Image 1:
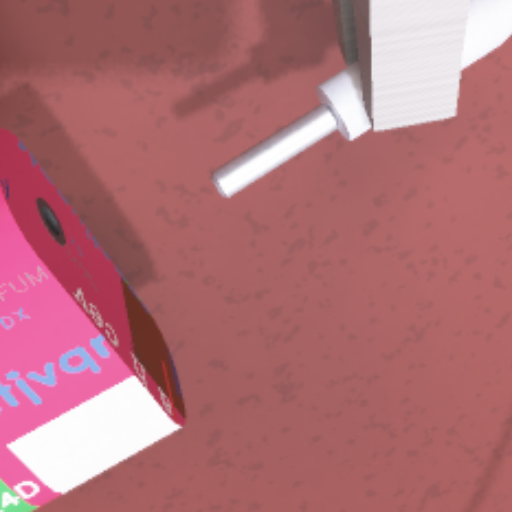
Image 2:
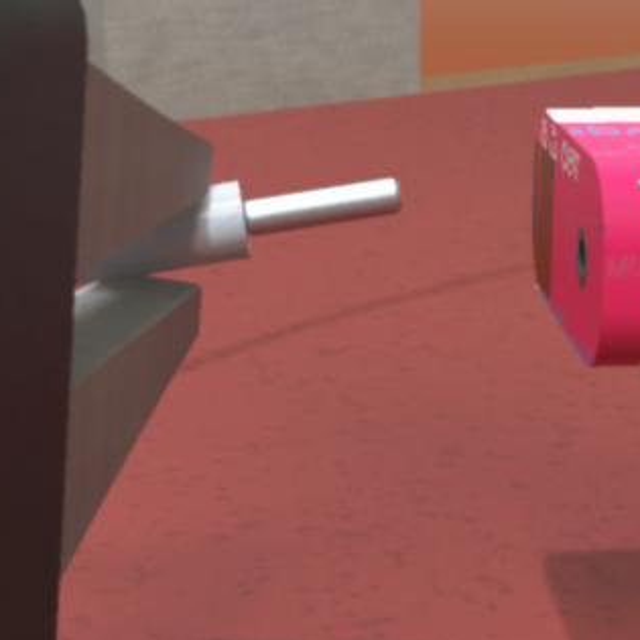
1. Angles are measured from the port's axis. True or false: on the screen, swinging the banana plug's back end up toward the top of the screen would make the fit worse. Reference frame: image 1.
True
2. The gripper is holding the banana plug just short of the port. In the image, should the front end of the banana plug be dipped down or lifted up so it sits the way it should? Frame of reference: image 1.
up
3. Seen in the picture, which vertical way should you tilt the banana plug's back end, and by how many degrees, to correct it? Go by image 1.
Down, 4°
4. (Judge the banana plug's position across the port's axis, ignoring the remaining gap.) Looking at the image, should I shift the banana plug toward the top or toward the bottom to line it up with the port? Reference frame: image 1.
Shift it toward the top of the image.
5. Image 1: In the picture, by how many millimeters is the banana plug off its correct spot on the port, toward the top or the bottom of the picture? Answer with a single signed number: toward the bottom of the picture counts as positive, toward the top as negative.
+6 mm
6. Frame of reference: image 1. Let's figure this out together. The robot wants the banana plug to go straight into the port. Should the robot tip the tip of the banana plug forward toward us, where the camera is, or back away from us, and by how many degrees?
Back away from us, 7 degrees.
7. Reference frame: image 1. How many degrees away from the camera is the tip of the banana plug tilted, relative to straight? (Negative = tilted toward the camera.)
-7°
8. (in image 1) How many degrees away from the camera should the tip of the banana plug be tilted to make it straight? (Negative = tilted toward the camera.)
7°
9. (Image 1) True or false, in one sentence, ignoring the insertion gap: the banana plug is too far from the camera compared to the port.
False, it is not too far from the camera.
